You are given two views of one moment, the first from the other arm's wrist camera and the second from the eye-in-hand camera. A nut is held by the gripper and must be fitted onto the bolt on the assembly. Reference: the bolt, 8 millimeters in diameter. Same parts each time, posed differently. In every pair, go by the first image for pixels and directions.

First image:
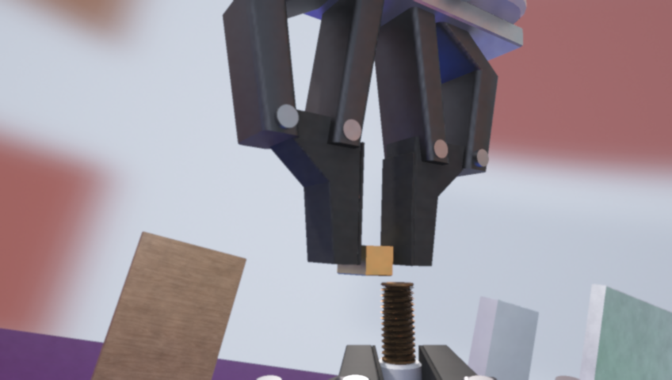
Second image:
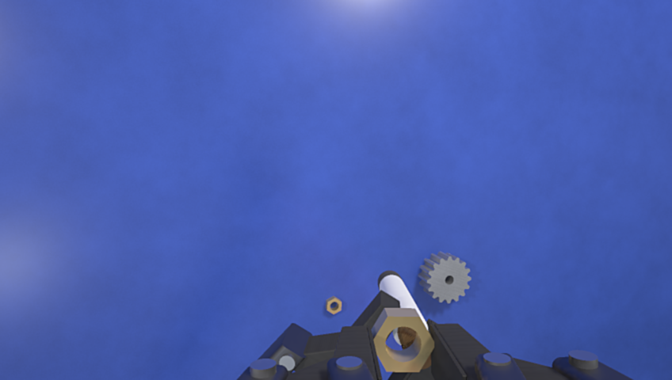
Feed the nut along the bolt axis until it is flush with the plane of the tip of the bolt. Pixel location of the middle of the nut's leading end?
[363, 282]
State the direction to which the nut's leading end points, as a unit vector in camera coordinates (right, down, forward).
[-0.04, 0.99, -0.14]

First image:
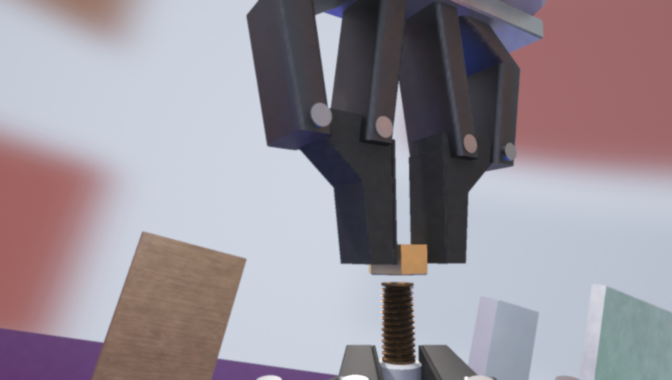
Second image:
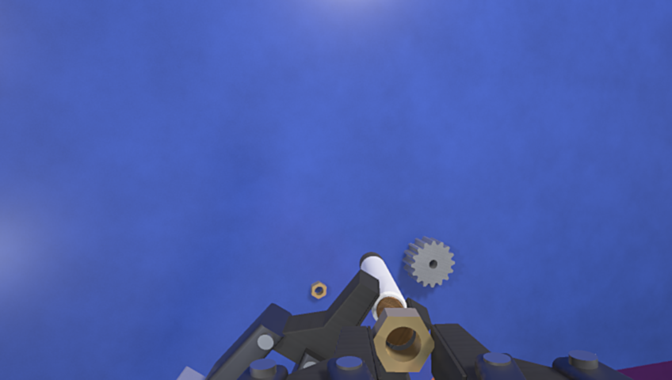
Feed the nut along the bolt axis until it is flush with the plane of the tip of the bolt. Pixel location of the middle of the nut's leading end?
[397, 282]
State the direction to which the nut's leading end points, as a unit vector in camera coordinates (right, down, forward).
[0.00, 0.99, -0.15]

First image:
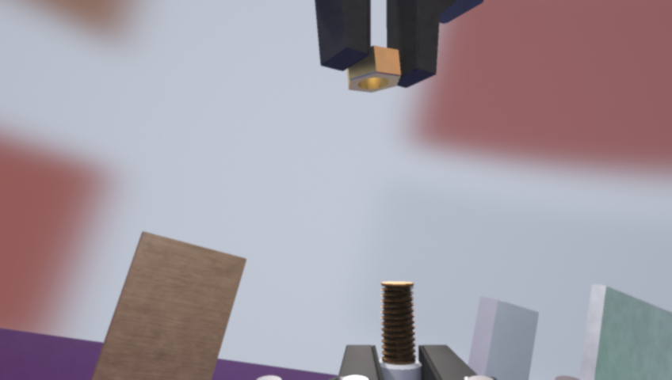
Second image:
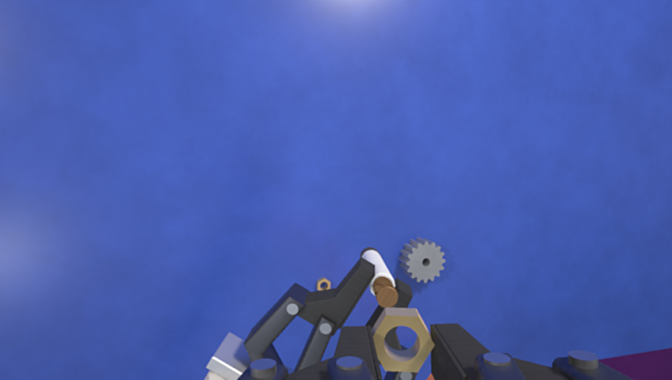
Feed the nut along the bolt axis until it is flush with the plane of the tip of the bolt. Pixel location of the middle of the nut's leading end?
[376, 282]
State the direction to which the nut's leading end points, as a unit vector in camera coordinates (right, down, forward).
[0.08, 0.99, -0.11]
